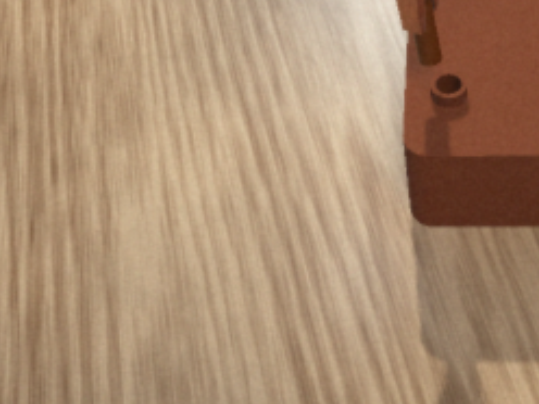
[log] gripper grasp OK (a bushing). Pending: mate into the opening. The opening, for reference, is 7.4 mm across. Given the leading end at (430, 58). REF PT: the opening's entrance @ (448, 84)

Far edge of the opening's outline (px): (447, 74)
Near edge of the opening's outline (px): (449, 94)
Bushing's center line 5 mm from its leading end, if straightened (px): (429, 46)
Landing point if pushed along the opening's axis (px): (431, 78)
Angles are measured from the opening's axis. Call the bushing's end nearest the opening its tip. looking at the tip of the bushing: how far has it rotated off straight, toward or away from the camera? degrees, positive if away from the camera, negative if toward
-9°
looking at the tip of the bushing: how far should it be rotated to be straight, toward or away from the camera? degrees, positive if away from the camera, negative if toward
+9°
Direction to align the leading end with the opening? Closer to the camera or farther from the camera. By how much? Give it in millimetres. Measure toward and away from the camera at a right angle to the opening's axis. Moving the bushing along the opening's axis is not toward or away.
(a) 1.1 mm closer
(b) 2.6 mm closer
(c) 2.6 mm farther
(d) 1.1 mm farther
b
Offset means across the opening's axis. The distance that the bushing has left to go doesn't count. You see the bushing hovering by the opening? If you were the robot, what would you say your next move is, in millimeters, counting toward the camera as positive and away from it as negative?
+2.6 mm
